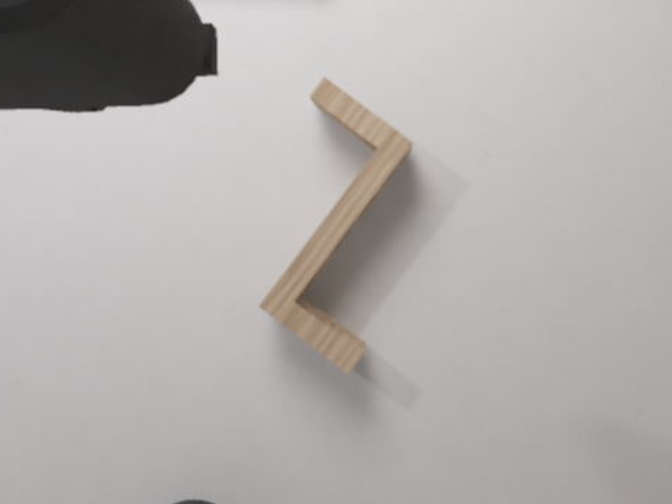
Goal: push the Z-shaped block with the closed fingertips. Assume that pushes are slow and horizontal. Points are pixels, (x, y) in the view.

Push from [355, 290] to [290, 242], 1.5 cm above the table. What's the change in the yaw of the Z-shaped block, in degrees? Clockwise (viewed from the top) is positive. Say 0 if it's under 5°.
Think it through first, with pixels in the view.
In the view, it goes mostly left.
The center of mass is at [338, 224].
The push's line passes below the center of mass.
Pushing left, below the center of mass, turns it clockwise.
Answer: 25
